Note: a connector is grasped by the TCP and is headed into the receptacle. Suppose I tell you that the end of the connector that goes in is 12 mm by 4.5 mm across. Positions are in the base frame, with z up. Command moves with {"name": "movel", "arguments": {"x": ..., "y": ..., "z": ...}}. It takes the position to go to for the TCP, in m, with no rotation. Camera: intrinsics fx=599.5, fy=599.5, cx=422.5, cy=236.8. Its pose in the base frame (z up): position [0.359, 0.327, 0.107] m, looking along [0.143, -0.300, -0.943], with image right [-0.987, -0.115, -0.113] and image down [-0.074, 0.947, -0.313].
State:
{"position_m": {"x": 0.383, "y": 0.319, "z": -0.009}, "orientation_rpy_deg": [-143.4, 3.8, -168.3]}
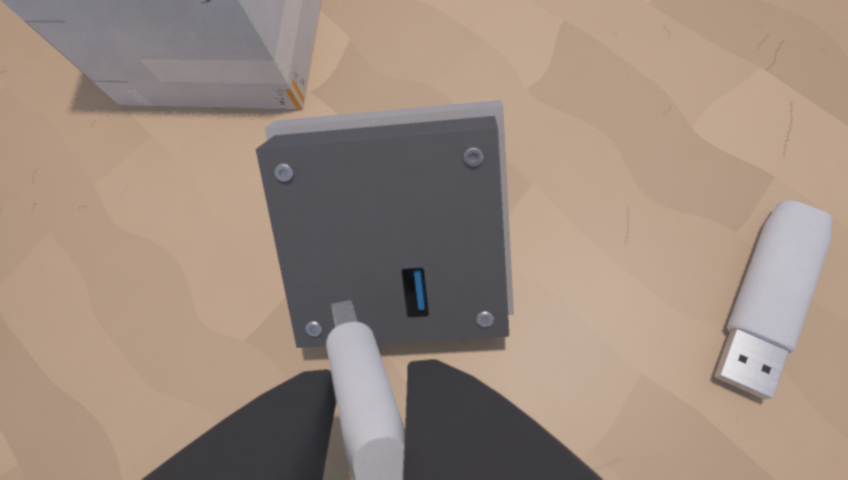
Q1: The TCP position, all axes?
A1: {"x": 0.383, "y": 0.319, "z": -0.009}
